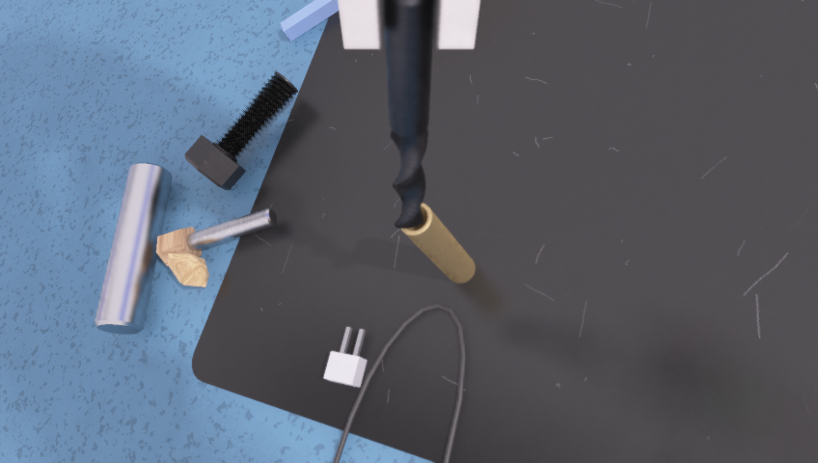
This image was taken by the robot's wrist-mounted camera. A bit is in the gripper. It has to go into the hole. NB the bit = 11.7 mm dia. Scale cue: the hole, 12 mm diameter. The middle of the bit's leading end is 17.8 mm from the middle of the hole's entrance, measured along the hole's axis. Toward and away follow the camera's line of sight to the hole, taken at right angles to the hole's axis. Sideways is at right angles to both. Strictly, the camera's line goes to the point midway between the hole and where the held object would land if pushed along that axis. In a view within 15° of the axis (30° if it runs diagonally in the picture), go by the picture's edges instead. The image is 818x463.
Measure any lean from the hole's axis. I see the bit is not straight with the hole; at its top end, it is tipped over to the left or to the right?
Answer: It is tipped to the right.
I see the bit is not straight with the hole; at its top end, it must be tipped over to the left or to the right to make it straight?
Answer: It must be tipped to the left.
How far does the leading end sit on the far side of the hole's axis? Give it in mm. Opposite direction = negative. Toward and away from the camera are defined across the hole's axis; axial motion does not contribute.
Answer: -11.0
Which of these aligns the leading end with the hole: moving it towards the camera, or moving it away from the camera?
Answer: away
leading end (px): (409, 222)
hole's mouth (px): (414, 218)
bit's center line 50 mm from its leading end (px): (409, 147)
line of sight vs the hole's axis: 33°
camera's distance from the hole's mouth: 25.4 cm
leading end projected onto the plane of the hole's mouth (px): (424, 239)
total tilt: 22°
